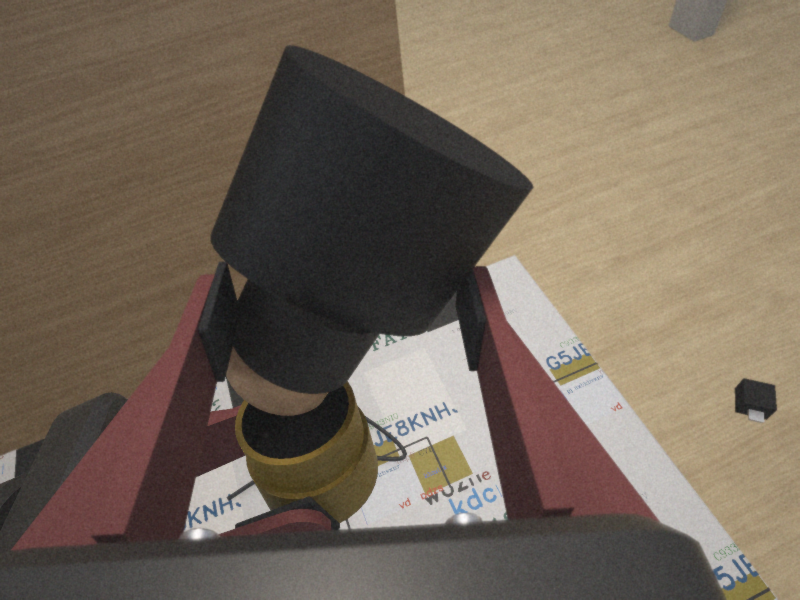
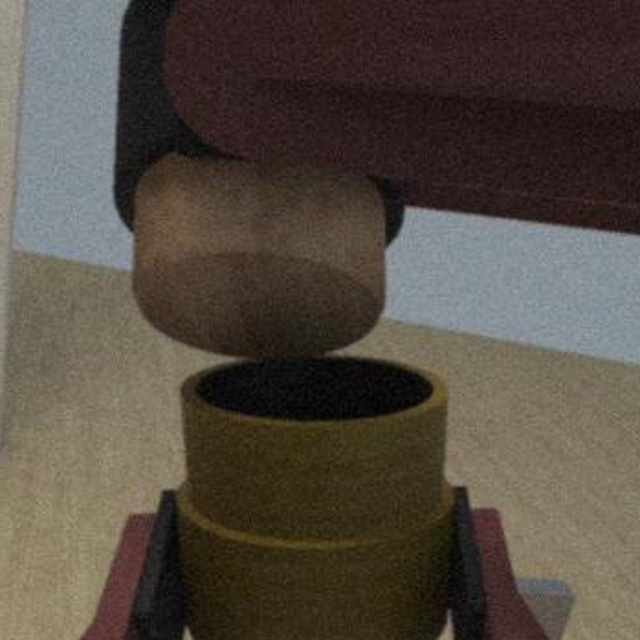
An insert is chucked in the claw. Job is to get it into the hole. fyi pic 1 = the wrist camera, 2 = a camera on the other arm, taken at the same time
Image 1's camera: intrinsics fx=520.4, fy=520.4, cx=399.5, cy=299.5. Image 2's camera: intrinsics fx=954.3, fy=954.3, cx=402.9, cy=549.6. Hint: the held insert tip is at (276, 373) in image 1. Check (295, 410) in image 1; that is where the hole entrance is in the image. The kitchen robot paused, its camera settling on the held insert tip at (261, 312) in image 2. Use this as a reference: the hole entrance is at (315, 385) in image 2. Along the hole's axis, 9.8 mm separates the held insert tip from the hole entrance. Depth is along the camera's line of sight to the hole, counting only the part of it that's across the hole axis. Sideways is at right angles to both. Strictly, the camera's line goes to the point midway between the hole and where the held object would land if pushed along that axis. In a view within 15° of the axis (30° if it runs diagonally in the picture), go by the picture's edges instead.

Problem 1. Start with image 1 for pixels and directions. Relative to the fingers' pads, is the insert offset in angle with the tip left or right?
left
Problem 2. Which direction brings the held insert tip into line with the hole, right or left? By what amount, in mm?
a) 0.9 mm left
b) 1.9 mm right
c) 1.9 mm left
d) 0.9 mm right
d
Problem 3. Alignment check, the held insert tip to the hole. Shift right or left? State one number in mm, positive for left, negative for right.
-0.9
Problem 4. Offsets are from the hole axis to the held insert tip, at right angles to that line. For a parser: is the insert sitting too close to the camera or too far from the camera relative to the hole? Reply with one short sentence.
It is too far from the camera.
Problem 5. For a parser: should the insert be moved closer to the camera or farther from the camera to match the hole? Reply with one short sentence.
It should be moved closer to the camera.
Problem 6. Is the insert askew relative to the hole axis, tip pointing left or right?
left
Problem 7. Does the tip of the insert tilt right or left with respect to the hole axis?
left
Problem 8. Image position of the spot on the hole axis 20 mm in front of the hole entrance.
(275, 362)
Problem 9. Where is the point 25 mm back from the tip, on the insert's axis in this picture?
(312, 309)
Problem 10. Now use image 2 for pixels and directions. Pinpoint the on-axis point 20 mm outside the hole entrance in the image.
(313, 221)
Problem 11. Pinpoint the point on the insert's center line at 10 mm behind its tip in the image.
(262, 236)
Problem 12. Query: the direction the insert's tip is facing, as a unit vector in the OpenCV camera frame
[0.02, 0.98, -0.20]
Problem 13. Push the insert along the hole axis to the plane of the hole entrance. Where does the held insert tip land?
(264, 391)
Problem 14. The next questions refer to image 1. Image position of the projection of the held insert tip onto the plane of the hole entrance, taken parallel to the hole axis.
(285, 395)
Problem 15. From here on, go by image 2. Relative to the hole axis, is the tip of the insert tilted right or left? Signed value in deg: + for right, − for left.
-1
